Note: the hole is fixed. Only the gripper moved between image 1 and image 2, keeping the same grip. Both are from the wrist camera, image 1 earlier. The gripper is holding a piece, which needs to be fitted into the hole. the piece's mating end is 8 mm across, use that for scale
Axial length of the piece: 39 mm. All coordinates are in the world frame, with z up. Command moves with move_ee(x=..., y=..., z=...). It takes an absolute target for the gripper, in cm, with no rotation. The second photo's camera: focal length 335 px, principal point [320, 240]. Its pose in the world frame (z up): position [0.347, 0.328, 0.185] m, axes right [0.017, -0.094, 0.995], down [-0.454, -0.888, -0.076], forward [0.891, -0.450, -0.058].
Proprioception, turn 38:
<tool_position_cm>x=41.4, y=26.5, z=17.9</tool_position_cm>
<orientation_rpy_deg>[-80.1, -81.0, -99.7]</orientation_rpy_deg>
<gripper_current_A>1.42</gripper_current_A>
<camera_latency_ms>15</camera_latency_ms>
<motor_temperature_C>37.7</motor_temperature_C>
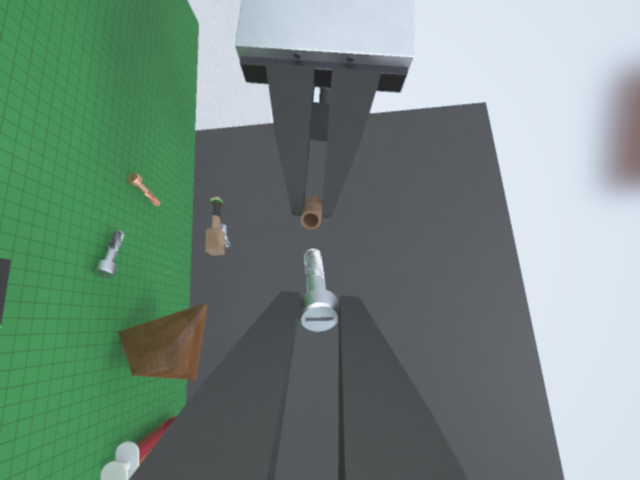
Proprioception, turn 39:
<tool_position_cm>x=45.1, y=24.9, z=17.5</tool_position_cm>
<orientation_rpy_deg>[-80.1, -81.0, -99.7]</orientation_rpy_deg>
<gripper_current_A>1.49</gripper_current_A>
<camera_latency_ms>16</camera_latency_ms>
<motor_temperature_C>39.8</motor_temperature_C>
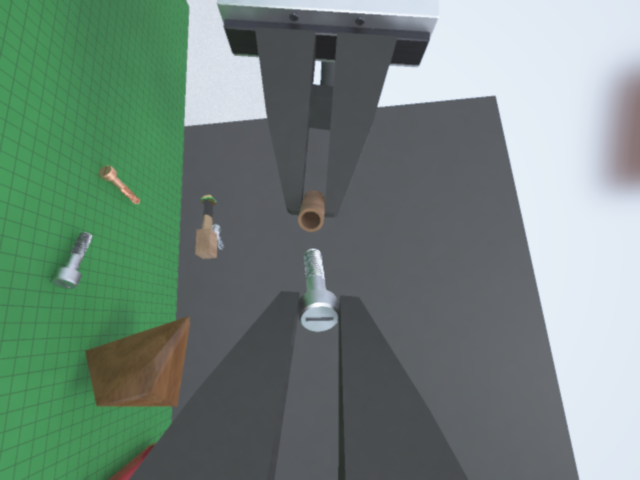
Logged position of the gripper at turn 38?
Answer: x=41.4, y=26.5, z=17.9
